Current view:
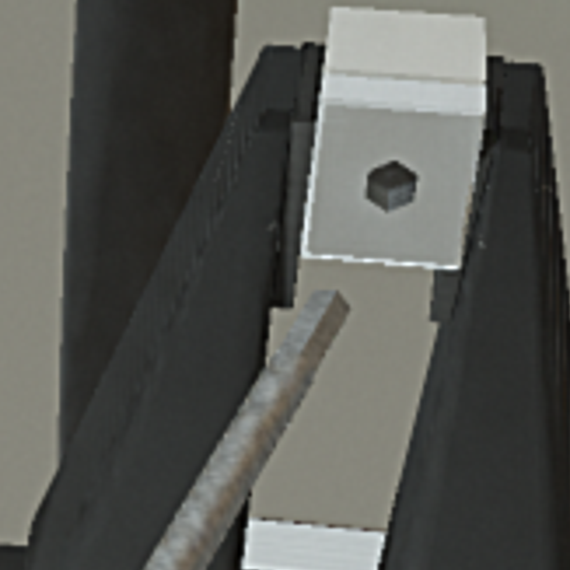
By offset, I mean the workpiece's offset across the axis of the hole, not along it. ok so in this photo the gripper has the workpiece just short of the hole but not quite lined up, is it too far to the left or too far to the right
too far to the left
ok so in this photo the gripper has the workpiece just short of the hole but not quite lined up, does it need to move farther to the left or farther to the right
farther to the right
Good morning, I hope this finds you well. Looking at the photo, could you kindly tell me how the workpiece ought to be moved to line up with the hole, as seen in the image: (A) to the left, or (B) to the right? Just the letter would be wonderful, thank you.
B
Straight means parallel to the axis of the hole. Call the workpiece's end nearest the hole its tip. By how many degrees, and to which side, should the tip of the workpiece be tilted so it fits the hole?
15° to the left
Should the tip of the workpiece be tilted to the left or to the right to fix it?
The tip should be tilted to the left.
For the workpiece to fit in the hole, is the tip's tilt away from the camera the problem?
No
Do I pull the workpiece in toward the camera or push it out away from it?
Pull it in toward the camera, 7 mm.
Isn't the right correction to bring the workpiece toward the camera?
Yes
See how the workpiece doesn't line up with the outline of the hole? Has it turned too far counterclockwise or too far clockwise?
clockwise
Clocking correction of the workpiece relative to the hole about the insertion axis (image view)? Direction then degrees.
CCW 18 deg
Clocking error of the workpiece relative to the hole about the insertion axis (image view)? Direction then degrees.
CW 18 deg
